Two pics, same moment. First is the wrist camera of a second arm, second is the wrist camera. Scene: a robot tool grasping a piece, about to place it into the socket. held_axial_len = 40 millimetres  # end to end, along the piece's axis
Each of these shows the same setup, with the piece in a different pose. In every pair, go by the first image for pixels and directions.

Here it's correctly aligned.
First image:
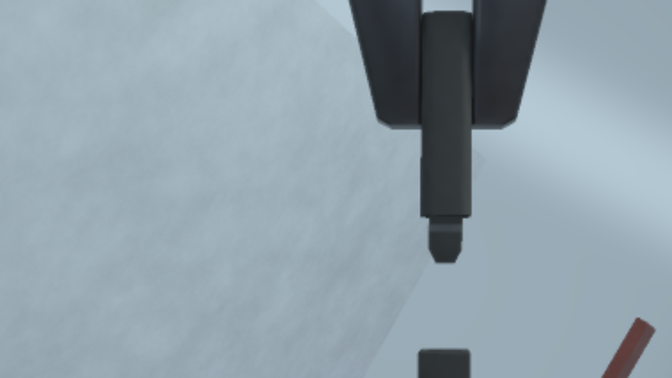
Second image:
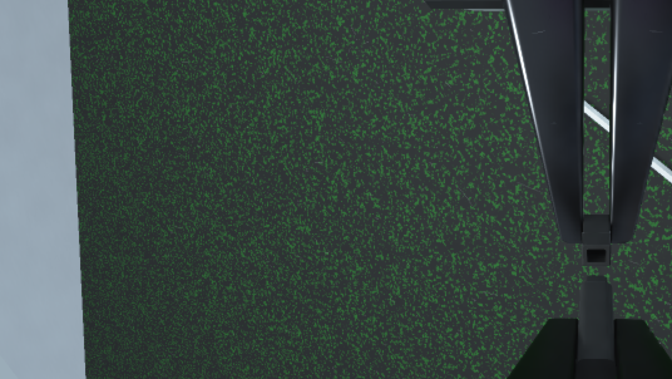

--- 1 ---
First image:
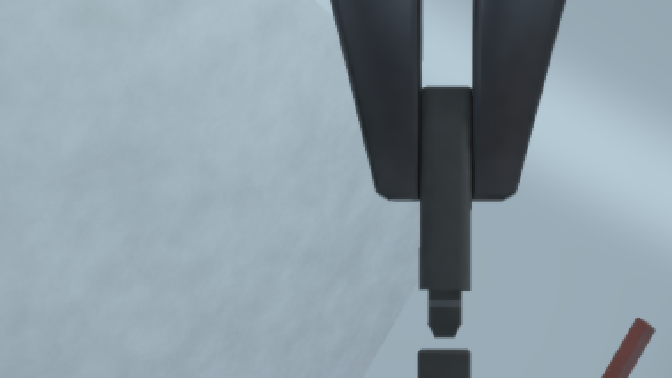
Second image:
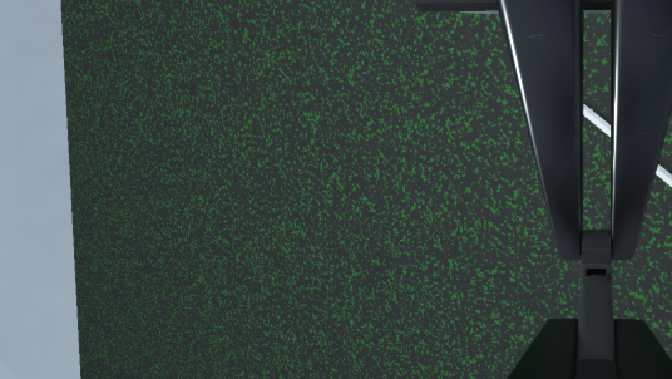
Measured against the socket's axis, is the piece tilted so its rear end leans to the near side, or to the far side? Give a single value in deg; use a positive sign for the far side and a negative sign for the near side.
0

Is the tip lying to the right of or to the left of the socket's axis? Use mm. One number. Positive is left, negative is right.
0

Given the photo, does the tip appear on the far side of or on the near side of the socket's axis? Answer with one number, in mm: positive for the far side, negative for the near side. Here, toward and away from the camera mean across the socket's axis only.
0

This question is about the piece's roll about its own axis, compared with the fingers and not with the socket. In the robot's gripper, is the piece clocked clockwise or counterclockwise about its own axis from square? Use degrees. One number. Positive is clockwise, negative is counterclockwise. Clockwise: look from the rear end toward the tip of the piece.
0

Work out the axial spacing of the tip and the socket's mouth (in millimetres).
2

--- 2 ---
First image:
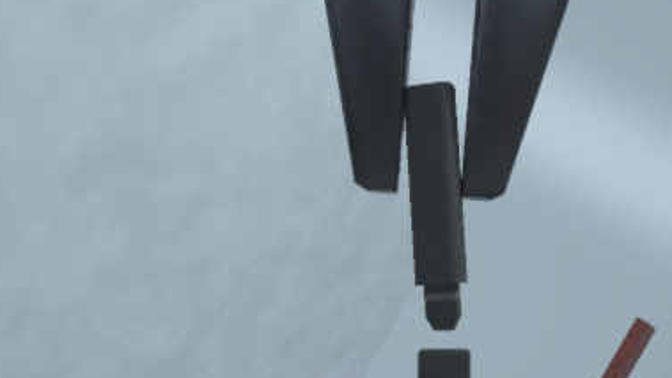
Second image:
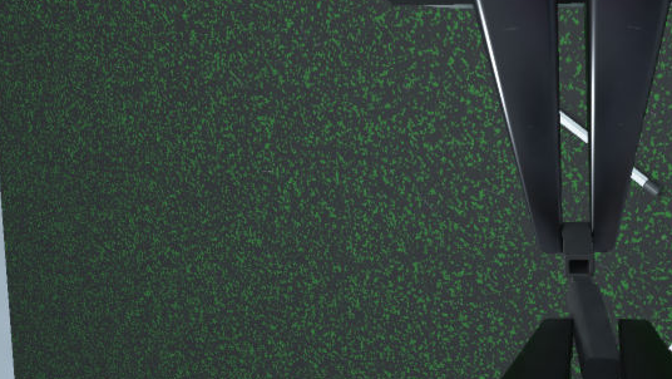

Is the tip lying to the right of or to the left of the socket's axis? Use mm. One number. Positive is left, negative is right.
0

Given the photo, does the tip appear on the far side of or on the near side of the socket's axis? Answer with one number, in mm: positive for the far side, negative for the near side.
2

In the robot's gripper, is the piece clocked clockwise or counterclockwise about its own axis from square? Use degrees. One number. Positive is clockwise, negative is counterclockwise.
12

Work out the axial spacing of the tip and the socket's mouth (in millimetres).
3

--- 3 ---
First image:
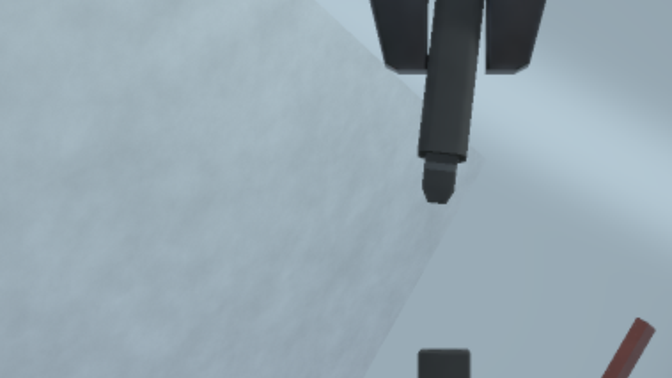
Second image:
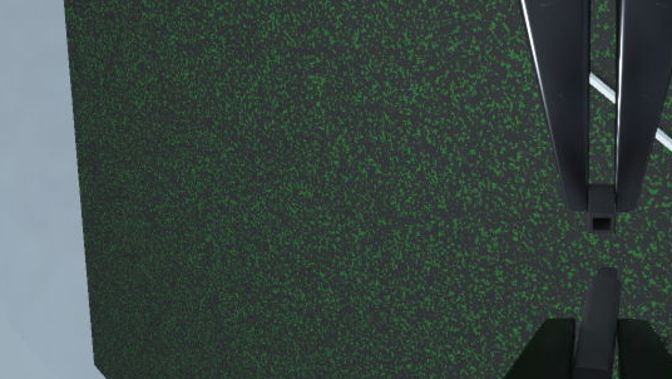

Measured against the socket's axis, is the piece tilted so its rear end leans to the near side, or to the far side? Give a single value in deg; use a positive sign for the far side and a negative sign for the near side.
4

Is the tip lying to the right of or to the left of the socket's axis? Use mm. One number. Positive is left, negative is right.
1

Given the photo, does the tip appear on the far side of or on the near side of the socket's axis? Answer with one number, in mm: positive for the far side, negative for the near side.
2

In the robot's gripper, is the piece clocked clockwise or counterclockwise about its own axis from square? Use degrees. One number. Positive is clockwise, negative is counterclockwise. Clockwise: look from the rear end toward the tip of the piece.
0

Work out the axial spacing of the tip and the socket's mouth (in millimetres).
24
